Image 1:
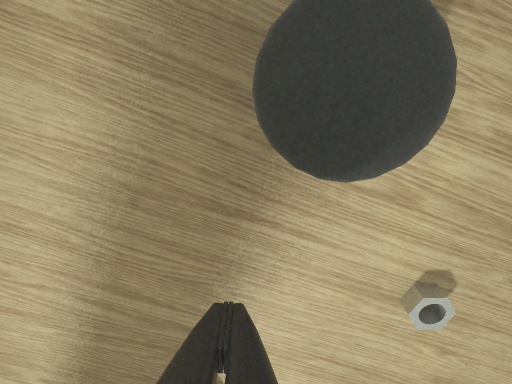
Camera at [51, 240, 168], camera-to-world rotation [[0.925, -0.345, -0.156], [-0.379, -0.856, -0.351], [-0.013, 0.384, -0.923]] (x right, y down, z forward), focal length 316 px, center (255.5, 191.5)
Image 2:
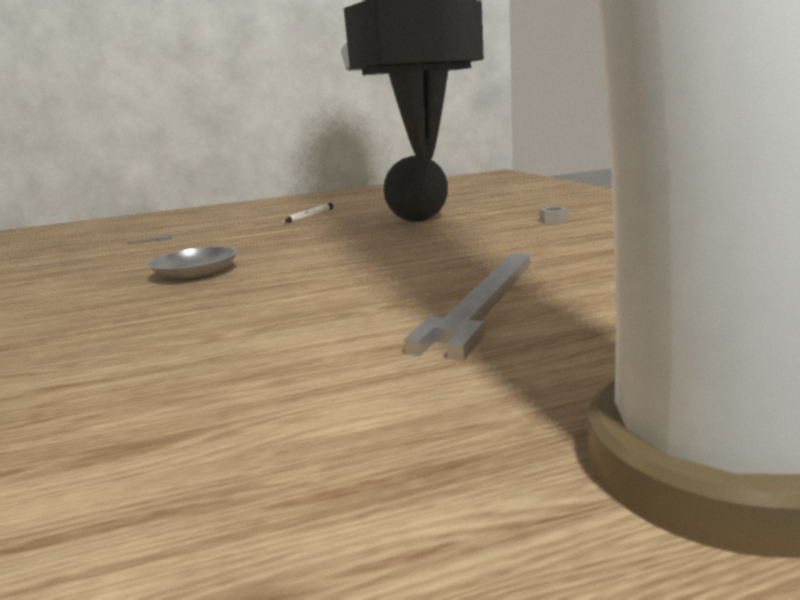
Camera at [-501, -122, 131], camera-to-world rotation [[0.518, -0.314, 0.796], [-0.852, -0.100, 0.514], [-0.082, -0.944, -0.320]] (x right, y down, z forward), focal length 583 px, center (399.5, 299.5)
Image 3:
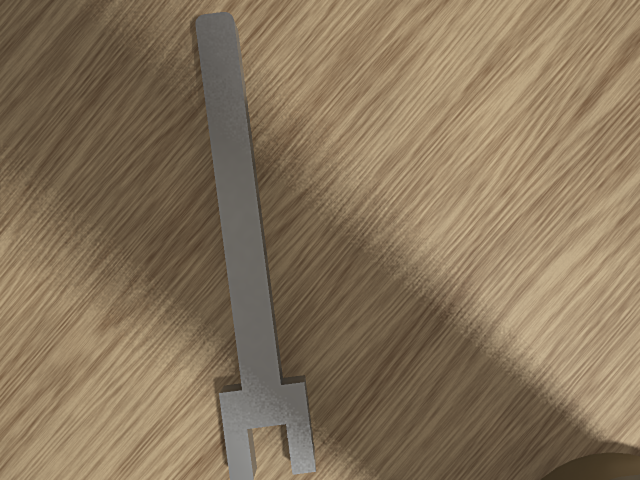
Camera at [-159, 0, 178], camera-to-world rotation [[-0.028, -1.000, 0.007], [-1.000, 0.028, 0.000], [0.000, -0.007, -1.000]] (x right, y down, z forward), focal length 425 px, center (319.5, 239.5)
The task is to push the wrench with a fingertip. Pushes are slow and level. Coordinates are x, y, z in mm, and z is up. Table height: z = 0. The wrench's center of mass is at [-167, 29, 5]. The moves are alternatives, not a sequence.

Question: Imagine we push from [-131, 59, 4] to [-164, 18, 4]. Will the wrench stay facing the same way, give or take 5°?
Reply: No.

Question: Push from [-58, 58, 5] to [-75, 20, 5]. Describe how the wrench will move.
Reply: It slides, and turns clockwise by about 15° (seen from above).

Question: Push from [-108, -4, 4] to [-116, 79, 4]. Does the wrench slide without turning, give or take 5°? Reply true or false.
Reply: false

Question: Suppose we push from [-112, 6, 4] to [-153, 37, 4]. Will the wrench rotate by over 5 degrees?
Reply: Yes

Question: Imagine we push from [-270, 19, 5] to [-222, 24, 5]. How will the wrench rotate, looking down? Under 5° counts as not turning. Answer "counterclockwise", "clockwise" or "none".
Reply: none

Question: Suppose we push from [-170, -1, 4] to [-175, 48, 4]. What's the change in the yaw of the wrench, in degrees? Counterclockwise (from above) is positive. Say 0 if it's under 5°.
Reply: -19
